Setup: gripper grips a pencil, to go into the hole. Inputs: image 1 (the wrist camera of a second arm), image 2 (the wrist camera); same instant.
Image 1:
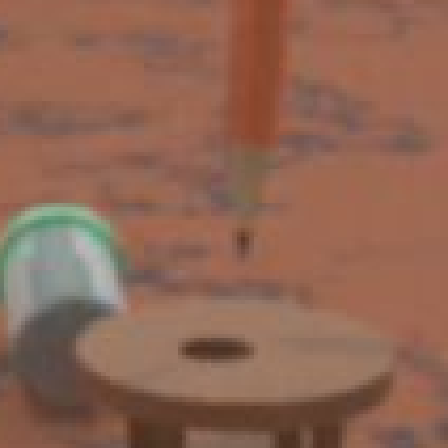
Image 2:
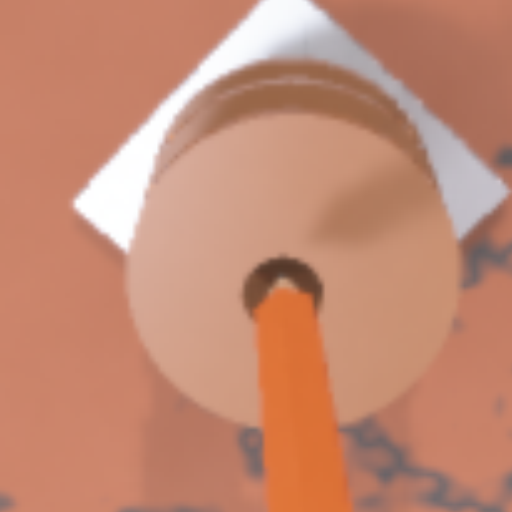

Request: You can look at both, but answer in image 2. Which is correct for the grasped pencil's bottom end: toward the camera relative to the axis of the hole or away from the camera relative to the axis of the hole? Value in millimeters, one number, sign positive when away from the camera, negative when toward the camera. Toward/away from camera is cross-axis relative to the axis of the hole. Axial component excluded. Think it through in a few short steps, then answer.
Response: Image 2: leading end at (282,279), hole at (282,295)
Image 1: leading end at (242,259), hole at (216,349)
Let g be the gap along the axis, d the offset away from image 2's camera, and s the offset to the right in image 2
s ≈ -0.1 mm
In image 2 it looks -2.3 mm out along the axis: 0.31 g + 0.95 d = -2.3
In image 1 it looks 13.8 mm out along the axis: 0.95 g - 0.27 d - 0.18 s = 13.8
Solving: g = 12.6 mm, d = -6.5 mm
So: -6.5
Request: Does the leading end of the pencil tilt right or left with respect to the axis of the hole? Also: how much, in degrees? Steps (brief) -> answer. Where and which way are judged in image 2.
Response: Leading end at (282,279)
50 mm back along its center line: (297,399)
If it were straight, that would be at (283,412)
The difference has a component of 14.4 px right
At about 9.04 px/mm, that's 14.4 / 9.04 = 1.6 mm
Its back end leans asin(1.6 / 50) = 2° that way, so its leading end points left
So: left, 2°
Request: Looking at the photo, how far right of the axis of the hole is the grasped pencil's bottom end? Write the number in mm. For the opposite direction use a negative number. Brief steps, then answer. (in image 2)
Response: Leading end at (282,279), hole at (282,295)
Gap along the axis ≈ 12.7 mm
Pushed straight in, it lands at (282,253)
Its miss has a component of 0.4 px left
Scale that way ≈ 6.92 px/mm
Offset = 0.4 / 6.92 = 0.1 mm
So: -0.1
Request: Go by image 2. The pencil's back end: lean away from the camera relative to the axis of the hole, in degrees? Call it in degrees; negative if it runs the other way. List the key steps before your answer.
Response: Leading end at (282,279)
50 mm back along its center line: (297,399)
If it were straight, that would be at (283,412)
The difference has a component of 12.5 px toward the camera
At about 8.39 px/mm, that's 12.5 / 8.39 = 1.5 mm
Its back end leans asin(1.5 / 50) = 2° that way, so its leading end points away from the camera
So: -2
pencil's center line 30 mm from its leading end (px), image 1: (257,62)
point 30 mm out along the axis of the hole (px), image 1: (221,155)
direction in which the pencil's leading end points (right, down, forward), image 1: [-0.04, 0.93, 0.38]
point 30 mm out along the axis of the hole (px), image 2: (283,366)
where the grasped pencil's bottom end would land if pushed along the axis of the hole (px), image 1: (239,338)
